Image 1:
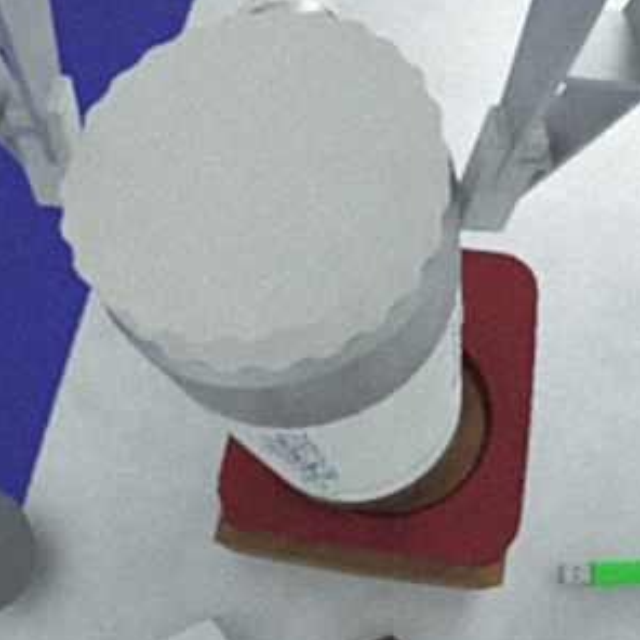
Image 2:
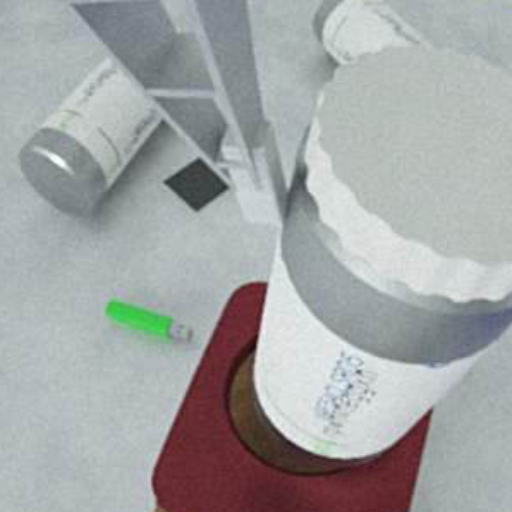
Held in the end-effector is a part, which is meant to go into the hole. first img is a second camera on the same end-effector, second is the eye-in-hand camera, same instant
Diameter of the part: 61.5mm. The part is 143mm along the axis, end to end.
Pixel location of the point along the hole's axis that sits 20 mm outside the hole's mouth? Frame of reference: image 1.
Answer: (392, 396)

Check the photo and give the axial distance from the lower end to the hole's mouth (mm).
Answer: 4 mm

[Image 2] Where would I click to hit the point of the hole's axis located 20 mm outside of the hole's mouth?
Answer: (308, 375)

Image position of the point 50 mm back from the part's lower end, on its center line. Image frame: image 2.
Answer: (358, 341)

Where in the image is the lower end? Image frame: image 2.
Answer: (331, 393)

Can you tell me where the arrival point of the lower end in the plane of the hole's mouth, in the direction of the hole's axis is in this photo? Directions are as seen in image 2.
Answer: (330, 396)

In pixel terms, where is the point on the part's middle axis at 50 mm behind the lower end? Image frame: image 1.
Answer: (338, 362)

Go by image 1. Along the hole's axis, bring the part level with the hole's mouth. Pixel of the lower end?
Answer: (361, 416)

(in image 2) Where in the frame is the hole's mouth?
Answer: (308, 394)

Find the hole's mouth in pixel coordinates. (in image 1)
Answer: (389, 414)

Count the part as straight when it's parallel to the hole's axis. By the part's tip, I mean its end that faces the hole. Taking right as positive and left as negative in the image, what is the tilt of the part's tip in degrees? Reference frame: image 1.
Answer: 7.4°

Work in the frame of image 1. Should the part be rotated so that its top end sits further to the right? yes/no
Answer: yes

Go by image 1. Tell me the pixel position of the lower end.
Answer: (361, 413)

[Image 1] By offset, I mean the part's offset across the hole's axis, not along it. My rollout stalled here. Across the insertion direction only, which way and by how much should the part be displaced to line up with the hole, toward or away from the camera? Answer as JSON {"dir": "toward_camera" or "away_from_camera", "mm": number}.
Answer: {"dir": "away_from_camera", "mm": 2}

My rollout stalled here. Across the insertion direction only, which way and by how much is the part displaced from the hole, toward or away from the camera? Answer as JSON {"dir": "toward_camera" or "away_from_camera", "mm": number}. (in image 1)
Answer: {"dir": "toward_camera", "mm": 2}

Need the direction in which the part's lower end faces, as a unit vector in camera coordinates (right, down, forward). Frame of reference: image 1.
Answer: [0.24, 0.57, 0.79]
